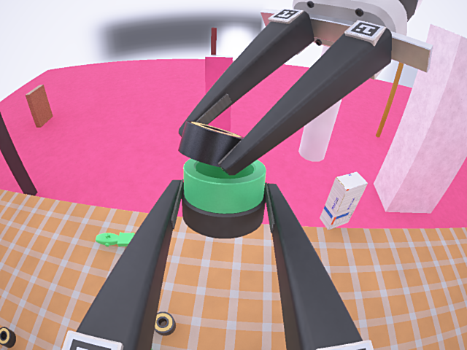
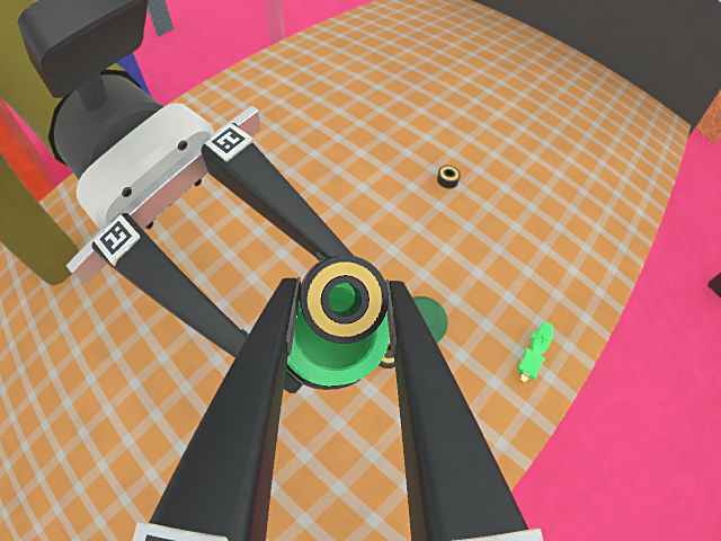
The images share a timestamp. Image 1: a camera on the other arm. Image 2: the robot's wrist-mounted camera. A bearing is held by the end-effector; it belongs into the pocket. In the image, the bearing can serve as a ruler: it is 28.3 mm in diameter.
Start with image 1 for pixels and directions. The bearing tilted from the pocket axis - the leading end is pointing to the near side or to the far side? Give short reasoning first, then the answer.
Leading end at [207, 157]
10 mm back along its center line: [213, 137]
If it were straight, that would be at [208, 136]
The difference has a component of 1.0 px to the far side
At about 0.61 px/mm, that's 1.0 / 0.61 = 1.6 mm
Its tail end leans asin(1.6 / 10) = 9° that way, so its leading end points to the near side
Final answer: near side
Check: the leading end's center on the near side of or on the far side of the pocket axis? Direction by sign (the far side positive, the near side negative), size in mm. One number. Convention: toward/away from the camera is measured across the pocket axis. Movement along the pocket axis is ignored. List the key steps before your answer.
Image 1: leading end at [207, 157], pocket at [224, 165]
Image 2: leading end at [339, 296], pocket at [335, 328]
Let g be the gap along the axis, d the offset away from image 1's camera, and s the offset to the right in image 1
s ≈ -8.3 mm
In image 1 it looks 3.3 mm out along the axis: 0.93 g + 0.38 d + 0.01 s = 3.3
In image 2 it looks -6.6 mm across the axis (right is positive): 1.0 d + 0.07 s = -6.6
Solving: g = 6.1 mm, d = -6.0 mm
Final answer: -6.0
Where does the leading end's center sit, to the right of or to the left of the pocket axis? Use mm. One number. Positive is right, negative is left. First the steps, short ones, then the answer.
Leading end at [207, 157], pocket at [224, 165]
Gap along the axis ≈ 6.1 mm
Pushed straight in, it lands at [207, 170]
Its miss has a component of 17.3 px left
Scale that way ≈ 2.08 px/mm
Offset = 17.3 / 2.08 = 8.3 mm
Final answer: -8.3
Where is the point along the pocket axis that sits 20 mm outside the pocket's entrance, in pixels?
[226, 125]
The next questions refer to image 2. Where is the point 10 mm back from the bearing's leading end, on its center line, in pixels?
[343, 298]
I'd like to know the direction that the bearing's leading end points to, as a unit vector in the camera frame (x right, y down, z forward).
[-0.17, -0.01, 0.98]
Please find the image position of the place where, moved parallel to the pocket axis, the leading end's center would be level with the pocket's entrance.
[337, 300]
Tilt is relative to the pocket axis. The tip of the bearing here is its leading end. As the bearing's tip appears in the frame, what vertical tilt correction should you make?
Tip tilted down
